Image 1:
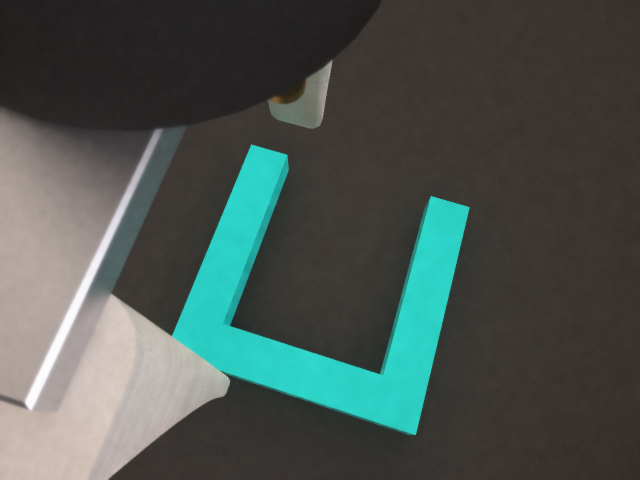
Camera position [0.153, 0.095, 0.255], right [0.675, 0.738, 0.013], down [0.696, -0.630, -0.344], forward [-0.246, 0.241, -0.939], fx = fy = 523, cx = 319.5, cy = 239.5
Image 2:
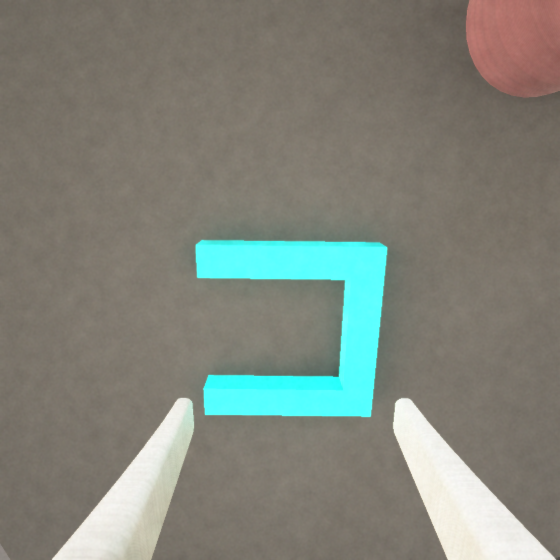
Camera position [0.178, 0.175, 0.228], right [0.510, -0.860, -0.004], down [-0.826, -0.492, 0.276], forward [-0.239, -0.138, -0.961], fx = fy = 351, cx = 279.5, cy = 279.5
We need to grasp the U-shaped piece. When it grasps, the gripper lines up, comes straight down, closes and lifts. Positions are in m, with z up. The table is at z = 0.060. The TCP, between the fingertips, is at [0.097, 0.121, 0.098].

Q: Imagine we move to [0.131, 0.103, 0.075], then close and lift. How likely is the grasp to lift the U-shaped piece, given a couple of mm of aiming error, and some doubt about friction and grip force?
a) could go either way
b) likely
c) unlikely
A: c

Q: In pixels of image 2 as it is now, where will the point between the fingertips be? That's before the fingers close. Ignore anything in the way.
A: [360, 346]

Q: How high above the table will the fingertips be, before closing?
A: 0.015 m
